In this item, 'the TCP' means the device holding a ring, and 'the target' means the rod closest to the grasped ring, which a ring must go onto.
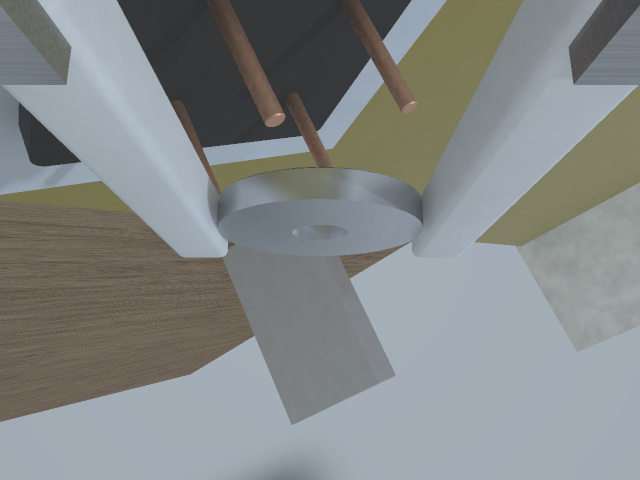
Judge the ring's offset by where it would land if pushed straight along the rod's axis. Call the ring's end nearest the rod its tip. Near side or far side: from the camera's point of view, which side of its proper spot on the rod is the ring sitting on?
Near side
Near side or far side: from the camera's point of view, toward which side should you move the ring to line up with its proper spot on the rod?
Far side
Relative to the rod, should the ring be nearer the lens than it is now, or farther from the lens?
Farther
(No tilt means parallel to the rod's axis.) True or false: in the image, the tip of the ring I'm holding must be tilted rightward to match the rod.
False
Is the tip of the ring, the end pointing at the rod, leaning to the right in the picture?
Yes
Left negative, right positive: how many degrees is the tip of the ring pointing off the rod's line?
24°
